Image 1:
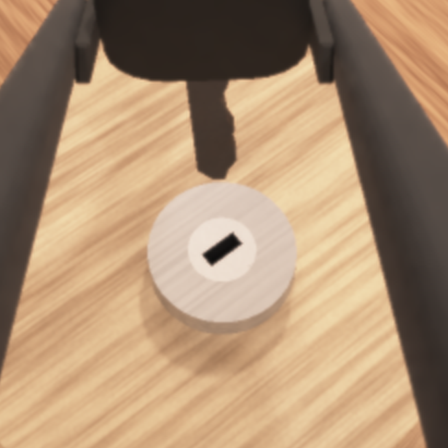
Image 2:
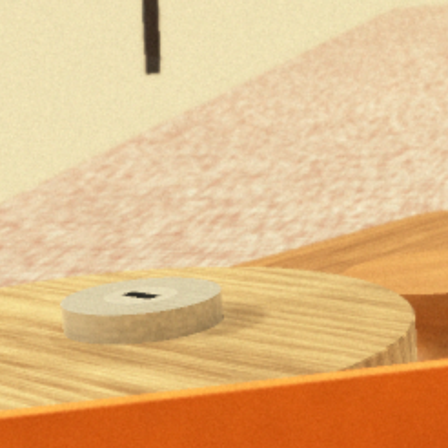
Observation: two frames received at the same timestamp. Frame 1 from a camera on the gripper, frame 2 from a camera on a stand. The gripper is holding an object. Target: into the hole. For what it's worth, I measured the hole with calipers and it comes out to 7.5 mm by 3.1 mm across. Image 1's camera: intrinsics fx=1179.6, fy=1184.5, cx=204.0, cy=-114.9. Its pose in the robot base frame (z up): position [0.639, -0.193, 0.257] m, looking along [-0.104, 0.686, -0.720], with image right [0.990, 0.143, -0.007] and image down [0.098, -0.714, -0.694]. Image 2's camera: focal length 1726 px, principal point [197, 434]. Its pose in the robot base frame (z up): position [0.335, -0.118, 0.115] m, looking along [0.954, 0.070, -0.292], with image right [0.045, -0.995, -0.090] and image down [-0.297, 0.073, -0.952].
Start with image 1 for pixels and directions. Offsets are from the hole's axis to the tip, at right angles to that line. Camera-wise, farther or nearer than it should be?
Nearer
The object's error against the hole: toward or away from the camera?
Toward
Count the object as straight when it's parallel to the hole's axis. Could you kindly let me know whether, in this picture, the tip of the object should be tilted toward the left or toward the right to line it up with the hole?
The tip should be tilted toward the left.
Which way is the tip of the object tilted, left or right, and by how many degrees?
Right, 3 degrees
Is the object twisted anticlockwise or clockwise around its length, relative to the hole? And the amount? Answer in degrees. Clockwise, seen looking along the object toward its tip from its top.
Clockwise, 37°
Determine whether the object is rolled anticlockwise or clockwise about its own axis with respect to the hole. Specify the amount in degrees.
Clockwise, 37°
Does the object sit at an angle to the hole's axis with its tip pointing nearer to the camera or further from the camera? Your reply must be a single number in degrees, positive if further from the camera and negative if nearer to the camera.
3
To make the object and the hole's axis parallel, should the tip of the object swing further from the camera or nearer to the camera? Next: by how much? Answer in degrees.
Nearer, 3°
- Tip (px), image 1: [219, 172]
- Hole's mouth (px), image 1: [222, 249]
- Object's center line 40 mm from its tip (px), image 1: [205, 33]
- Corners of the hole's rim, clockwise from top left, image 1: [201, 254], [232, 231], [243, 243], [211, 267]
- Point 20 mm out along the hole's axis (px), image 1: [222, 194]
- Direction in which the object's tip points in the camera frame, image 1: [0.06, 0.65, 0.76]
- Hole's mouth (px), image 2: [140, 295]
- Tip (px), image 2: [152, 73]
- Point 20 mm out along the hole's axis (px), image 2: [128, 179]
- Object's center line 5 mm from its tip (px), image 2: [151, 42]
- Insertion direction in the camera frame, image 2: [0.09, 0.95, 0.29]
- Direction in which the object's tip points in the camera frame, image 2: [0.03, 0.94, 0.33]
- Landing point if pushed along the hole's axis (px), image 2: [173, 292]
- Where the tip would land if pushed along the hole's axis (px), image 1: [218, 278]
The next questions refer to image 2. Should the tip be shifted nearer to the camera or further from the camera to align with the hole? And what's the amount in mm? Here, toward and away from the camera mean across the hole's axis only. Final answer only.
Further, 0.3 mm
